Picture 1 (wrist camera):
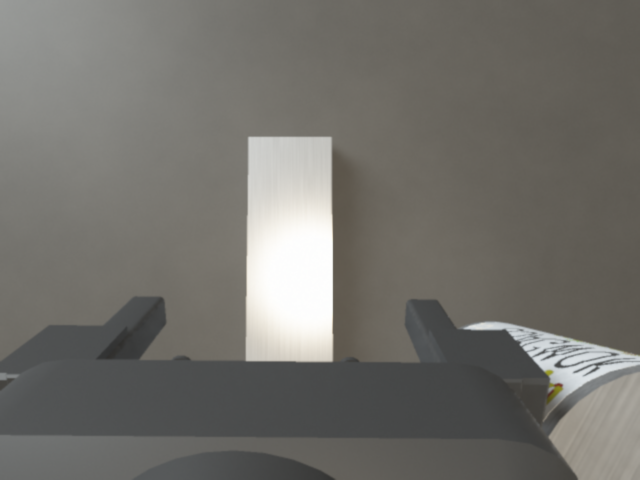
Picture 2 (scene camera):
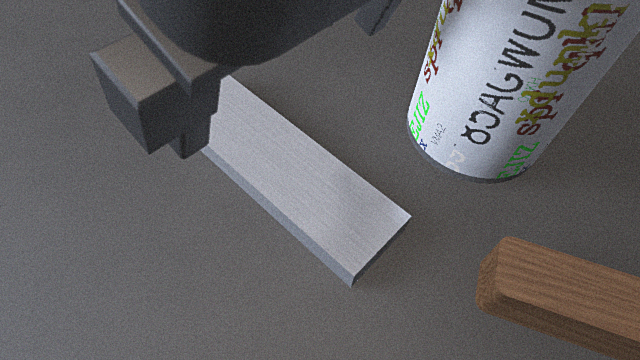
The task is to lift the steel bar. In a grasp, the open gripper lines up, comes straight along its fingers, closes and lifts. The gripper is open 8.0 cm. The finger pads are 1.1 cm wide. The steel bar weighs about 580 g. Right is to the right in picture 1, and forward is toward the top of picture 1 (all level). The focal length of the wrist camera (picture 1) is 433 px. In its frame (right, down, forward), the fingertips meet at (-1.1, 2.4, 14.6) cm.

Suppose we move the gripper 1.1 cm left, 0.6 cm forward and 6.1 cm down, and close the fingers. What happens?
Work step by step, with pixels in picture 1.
Open fingertips: (188, 286) and (355, 288)
Their height above the table: 0.7 cm
Way in: clear.
The fingers overlap it by 0.9 cm from their tips.
Width at the pads: 3.9 cm
Once gripped, the pads press on it head-on.
Weight: about 580 g
Center of mass: (290, 281)
The pads can hold that.
Answer: It's held firmly, and lifts cleanly.

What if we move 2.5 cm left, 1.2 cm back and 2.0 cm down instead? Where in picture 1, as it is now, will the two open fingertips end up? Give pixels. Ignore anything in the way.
(118, 337) and (328, 339)

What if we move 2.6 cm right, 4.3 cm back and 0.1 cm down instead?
(244, 439) and (484, 441)

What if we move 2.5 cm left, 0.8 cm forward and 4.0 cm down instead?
(141, 284) and (327, 286)

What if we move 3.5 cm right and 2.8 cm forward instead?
(271, 227) and (503, 229)

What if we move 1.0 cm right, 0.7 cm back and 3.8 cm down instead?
(221, 319) and (409, 321)
